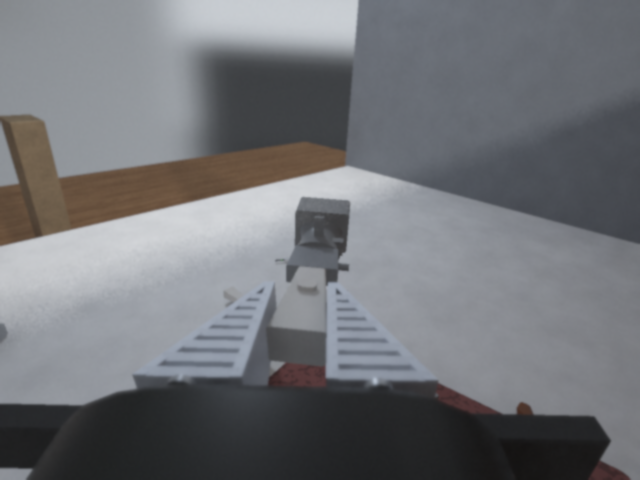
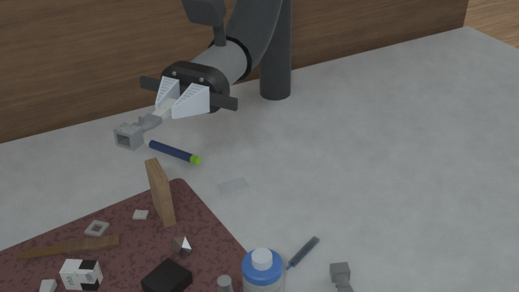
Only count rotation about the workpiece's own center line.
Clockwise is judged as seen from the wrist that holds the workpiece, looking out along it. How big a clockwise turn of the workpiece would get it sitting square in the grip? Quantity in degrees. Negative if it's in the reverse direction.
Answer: -2.8
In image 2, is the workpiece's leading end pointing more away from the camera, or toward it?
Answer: Toward
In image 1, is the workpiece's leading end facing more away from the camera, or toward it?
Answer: Away
